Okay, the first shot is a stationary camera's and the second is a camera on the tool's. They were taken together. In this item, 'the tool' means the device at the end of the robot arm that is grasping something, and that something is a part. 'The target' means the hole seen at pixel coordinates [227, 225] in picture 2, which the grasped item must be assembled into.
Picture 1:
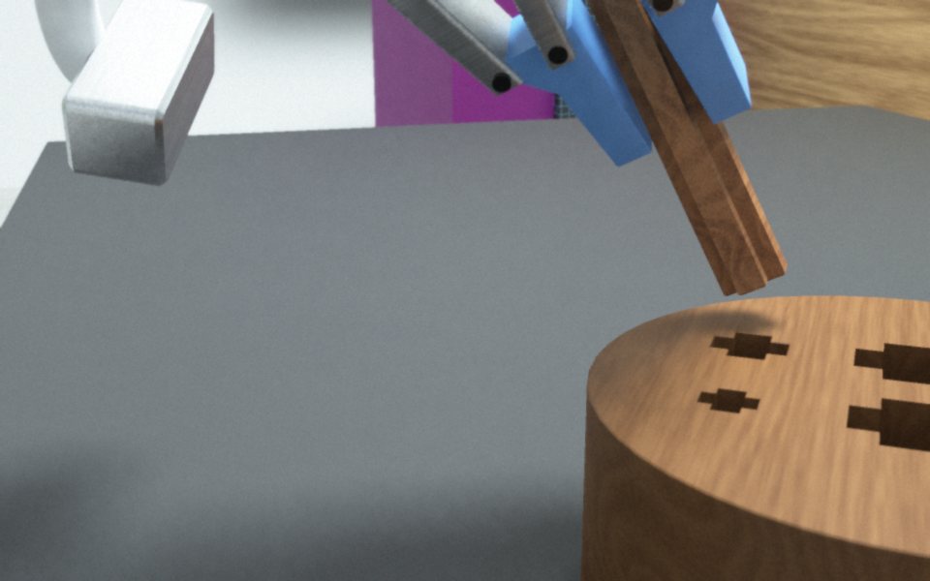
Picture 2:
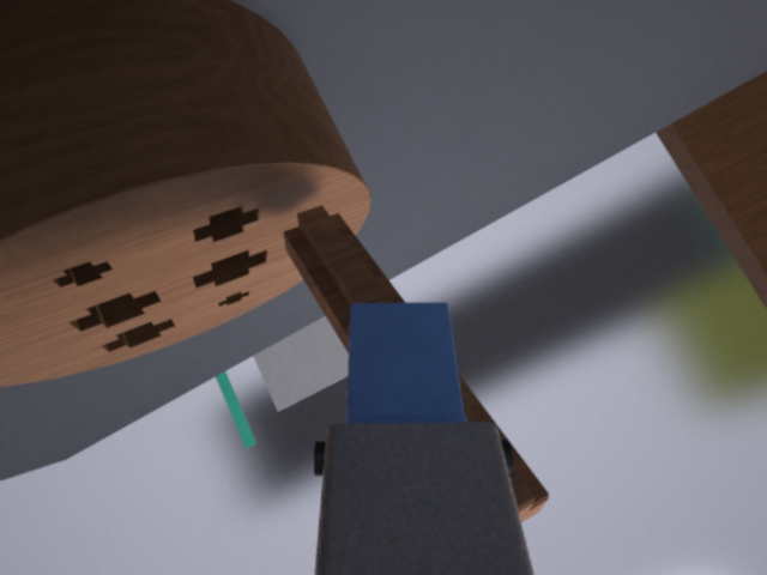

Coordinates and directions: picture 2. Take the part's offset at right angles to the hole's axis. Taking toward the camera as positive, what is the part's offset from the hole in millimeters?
-3 mm

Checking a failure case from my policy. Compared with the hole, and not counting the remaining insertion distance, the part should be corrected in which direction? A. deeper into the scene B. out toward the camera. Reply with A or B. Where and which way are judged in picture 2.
B

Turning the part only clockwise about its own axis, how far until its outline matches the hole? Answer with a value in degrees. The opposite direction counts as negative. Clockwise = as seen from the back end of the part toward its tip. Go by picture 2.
0

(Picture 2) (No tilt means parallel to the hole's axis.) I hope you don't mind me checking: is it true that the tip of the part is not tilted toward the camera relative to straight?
Yes

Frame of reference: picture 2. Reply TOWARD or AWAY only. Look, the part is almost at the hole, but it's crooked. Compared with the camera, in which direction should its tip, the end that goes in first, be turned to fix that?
TOWARD

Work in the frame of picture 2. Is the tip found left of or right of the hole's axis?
right

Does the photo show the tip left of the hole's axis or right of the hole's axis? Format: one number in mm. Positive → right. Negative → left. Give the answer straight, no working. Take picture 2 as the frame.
20

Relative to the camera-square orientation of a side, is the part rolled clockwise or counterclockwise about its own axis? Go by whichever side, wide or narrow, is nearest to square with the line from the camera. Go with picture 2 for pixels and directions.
clockwise

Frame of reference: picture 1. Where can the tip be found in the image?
[756, 282]

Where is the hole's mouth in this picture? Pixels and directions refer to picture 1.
[749, 345]

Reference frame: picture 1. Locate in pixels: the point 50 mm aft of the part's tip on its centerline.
[673, 100]

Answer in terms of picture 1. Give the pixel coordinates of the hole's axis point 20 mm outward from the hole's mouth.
[755, 263]

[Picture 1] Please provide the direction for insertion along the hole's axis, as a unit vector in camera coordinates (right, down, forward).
[0.00, 0.95, 0.30]

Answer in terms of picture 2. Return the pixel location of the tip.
[311, 230]

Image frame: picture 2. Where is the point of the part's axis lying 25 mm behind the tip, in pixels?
[353, 292]

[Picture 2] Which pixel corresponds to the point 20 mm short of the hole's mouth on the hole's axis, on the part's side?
[257, 292]

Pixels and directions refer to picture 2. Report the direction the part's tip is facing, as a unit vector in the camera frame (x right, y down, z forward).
[-0.48, -0.66, 0.58]

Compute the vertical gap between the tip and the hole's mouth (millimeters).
10 mm

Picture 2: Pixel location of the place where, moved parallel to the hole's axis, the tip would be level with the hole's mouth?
[296, 200]

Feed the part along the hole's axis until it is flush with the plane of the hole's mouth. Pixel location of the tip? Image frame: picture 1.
[753, 319]

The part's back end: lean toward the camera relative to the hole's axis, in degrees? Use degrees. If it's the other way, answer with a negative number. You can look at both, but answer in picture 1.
-1
